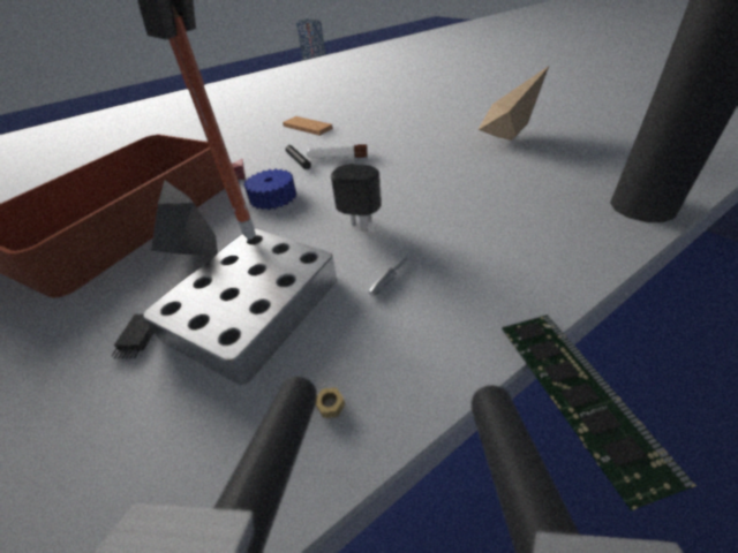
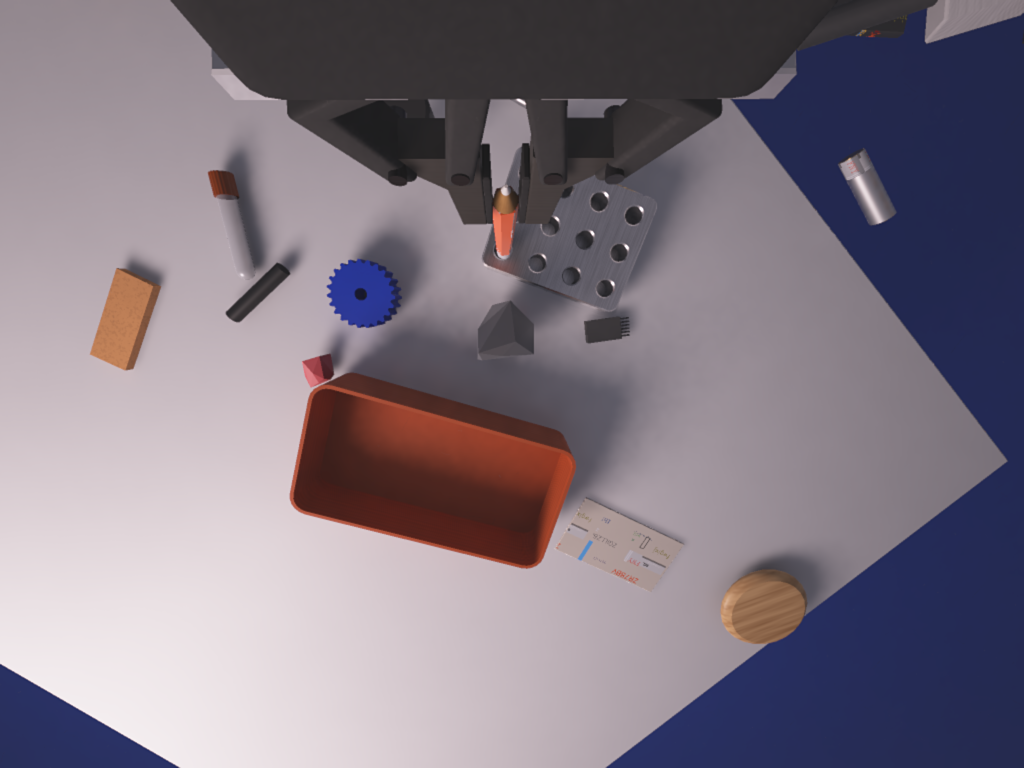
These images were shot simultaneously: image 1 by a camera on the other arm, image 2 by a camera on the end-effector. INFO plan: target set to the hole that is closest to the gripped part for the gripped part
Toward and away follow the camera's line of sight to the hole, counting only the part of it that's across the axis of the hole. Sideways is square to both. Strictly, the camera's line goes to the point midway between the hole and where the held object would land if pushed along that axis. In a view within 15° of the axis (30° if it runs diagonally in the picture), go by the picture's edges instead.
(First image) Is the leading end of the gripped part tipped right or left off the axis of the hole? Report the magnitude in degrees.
0 degrees
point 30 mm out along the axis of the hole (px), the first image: [241, 203]
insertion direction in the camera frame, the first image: [0.08, 0.74, 0.67]
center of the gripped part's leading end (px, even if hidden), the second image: [504, 251]
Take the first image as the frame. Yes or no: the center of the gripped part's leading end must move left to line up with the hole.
no
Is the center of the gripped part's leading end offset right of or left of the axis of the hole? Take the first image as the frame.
left
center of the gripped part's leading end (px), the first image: [250, 235]
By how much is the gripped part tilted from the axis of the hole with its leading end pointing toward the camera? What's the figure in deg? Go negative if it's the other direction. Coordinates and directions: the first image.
0
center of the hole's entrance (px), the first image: [254, 240]
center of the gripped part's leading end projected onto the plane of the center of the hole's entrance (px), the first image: [252, 240]
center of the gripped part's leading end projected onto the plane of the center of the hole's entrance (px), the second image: [504, 252]
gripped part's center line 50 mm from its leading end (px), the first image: [226, 170]
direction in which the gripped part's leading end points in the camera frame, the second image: [-0.02, -0.22, 0.98]
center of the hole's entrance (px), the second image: [502, 249]
